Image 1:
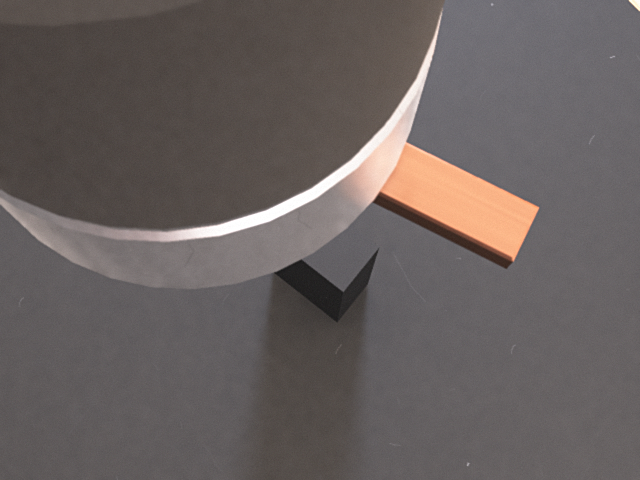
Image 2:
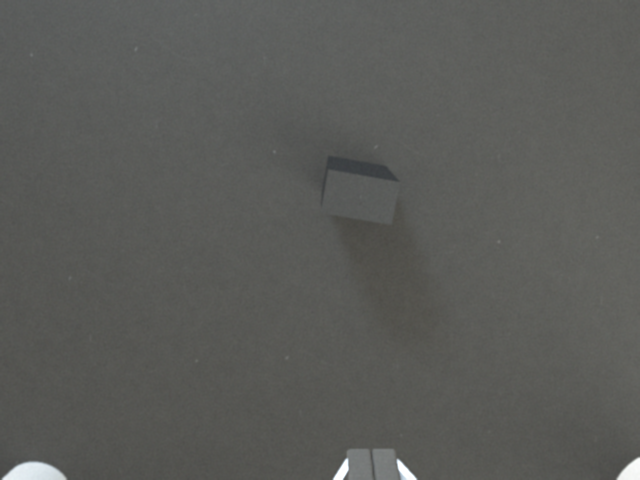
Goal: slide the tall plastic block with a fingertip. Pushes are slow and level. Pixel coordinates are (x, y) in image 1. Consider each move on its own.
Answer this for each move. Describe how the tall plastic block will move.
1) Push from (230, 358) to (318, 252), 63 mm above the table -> It starts to tip over.
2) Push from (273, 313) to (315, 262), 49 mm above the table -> It starts to tip over.
